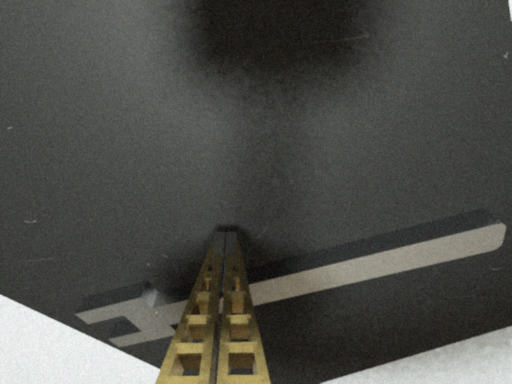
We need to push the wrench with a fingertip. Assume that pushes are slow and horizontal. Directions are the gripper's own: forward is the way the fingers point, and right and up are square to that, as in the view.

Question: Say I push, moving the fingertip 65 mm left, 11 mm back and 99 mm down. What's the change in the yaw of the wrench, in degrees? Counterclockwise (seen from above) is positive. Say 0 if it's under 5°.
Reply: 18

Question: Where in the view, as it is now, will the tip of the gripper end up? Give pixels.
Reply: [141, 335]

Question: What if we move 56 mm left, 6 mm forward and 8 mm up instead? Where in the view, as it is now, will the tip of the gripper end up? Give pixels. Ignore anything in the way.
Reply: [117, 216]

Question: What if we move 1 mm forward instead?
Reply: [226, 234]

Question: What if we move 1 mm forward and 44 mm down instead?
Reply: [229, 279]
